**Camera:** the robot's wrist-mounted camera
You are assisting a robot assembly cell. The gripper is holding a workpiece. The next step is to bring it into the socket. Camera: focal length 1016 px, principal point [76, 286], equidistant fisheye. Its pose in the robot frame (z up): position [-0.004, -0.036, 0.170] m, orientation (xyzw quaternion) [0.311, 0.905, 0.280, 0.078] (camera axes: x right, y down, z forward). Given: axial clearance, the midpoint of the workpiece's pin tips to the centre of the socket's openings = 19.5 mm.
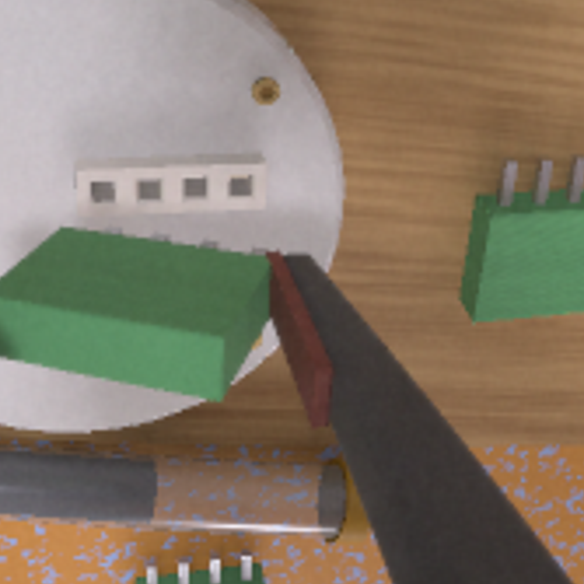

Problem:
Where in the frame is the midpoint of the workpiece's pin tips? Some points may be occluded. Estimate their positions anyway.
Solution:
[186, 244]
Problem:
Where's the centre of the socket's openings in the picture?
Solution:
[172, 190]
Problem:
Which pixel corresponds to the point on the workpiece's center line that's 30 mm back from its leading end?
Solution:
[113, 327]
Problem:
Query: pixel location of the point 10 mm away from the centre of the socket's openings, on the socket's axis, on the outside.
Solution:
[179, 219]
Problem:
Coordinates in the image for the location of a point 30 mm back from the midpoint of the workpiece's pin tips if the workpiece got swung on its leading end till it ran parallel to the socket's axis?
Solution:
[214, 363]
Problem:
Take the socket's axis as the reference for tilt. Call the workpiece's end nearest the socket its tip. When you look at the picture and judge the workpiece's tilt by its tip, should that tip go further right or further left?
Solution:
The tip should go further left.
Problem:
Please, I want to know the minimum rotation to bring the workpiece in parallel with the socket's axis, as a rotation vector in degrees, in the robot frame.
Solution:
[-22, -16, 0]
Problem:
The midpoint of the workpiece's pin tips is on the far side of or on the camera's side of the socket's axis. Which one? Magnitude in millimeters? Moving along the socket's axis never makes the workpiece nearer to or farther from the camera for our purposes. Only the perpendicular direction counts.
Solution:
camera's side, 1 mm
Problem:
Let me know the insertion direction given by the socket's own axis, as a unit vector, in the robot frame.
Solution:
[0.00, 0.00, -1.00]
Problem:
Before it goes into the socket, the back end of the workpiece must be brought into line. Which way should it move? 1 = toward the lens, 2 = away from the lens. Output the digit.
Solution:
2
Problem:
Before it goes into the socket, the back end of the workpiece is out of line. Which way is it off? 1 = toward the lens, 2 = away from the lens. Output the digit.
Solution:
1
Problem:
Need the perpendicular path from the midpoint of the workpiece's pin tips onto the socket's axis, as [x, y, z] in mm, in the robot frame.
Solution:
[0.5, 0.8, 0.0]
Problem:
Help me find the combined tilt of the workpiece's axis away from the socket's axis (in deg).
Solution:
27.0 degrees
